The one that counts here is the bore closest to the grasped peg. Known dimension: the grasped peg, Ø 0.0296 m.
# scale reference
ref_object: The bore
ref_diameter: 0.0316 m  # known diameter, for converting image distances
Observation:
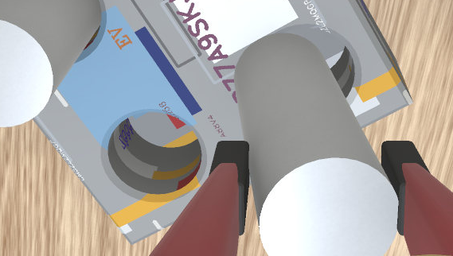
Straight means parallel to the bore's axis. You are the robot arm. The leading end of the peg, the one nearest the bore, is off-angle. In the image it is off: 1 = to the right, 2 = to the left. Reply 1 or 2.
2
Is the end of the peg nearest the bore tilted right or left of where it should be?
left
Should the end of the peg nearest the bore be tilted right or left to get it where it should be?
right
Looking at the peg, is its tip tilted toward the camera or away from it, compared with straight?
away
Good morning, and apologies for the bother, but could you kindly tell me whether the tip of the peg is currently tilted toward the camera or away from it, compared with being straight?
Away
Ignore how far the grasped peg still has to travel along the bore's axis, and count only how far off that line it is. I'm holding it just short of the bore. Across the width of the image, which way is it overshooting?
To the left.
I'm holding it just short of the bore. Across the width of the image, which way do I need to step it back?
To the right.
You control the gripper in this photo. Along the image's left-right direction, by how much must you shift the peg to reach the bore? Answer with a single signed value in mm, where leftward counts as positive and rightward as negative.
-8 mm
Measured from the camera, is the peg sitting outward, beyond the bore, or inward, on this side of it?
Inward
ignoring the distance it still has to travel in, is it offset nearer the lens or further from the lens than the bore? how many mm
nearer the lens, 2 mm
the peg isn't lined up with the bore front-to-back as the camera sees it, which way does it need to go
back, away from the camera
